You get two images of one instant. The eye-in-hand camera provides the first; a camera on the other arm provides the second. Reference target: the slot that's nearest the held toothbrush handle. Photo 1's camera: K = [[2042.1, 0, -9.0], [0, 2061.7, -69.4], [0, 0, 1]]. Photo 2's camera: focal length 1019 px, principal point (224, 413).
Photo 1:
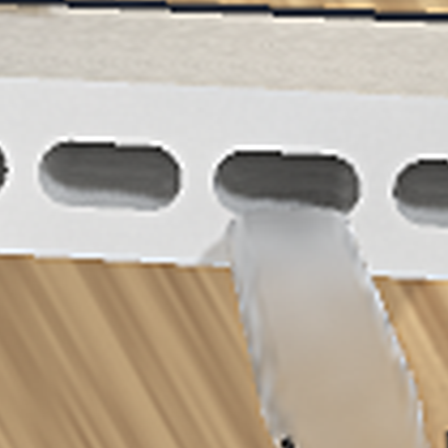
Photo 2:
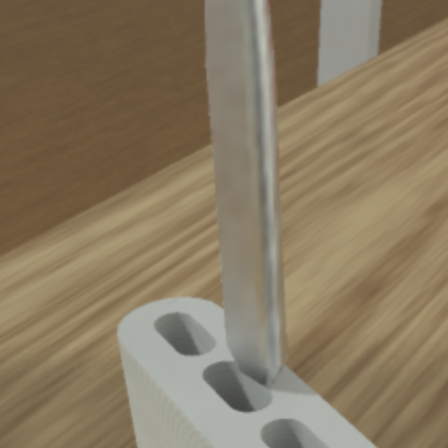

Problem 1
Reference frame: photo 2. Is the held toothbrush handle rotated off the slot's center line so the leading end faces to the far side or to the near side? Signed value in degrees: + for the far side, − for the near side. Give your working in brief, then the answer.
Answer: If it were straight, the held toothbrush handle would be seen about 56° from end-on
It's seen about 64° from end-on
Its rear end leans 64 - 56 = 8° to the far side, so its leading end points to the near side
=> -8
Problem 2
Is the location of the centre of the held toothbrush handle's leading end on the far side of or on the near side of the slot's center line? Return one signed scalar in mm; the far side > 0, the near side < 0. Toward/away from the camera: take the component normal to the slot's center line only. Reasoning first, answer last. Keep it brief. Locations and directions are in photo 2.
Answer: Photo 2: leading end at (257, 375), slot at (236, 385)
Photo 1: leading end at (284, 221), slot at (286, 185)
Let g be the gap along the axis, d the offset away from photo 2's camera, and s the offset to the right in photo 2
s ≈ 3.3 mm
In photo 2 it looks 1.3 mm out along the axis: 0.82 g + 0.57 d - 0.01 s = 1.3
In photo 1 it looks -0.1 mm across the axis (right is positive): 0.9 d - 0.43 s = -0.1
Solving: g = 0.6 mm, d = 1.5 mm
=> 1.5
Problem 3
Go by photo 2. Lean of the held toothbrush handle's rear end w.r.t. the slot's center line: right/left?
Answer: right
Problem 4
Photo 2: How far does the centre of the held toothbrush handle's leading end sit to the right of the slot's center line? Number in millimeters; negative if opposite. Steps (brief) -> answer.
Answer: Leading end at (257, 375), slot at (236, 385)
Gap along the axis ≈ 0.6 mm
Pushed straight in, it lands at (257, 378)
Its miss has a component of 21.8 px right
Scale that way ≈ 6.5 px/mm
Offset = 21.8 / 6.5 = 3.4 mm
=> 3.4
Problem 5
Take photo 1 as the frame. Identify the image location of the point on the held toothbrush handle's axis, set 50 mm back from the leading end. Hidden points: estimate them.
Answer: (345, 422)
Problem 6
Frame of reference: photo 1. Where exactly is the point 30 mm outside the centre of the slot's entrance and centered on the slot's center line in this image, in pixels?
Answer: (284, 258)
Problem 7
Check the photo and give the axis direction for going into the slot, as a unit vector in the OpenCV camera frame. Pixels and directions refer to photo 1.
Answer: [0.15, -0.10, 0.98]
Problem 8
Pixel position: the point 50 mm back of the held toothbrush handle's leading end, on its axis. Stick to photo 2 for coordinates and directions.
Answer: (237, 32)
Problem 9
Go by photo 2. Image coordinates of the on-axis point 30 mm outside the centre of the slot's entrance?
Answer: (218, 205)
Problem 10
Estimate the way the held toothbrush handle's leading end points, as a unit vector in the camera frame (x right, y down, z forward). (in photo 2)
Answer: [0.07, 0.88, 0.48]
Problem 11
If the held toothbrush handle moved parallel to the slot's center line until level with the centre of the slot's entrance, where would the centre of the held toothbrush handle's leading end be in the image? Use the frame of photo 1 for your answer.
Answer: (284, 220)
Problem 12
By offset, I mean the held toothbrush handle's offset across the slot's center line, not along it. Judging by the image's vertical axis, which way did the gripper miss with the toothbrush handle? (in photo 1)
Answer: Down
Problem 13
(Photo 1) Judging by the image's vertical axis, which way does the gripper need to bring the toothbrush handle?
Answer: Up
